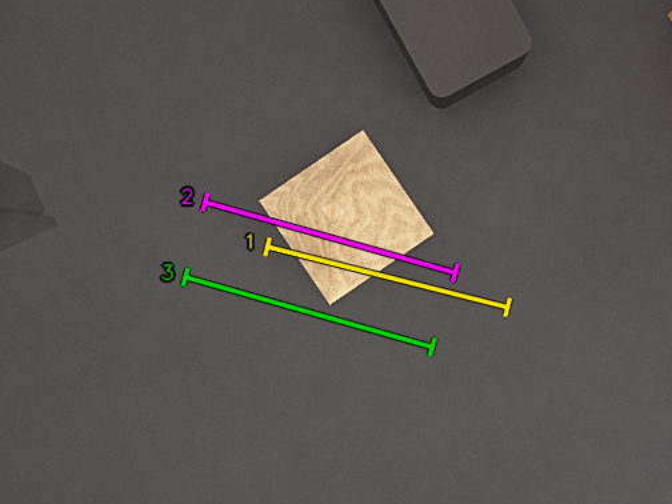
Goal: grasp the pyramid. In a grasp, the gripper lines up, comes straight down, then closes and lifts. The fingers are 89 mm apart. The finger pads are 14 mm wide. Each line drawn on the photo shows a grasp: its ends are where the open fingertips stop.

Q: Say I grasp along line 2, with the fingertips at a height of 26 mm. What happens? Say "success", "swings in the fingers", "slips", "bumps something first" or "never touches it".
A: slips
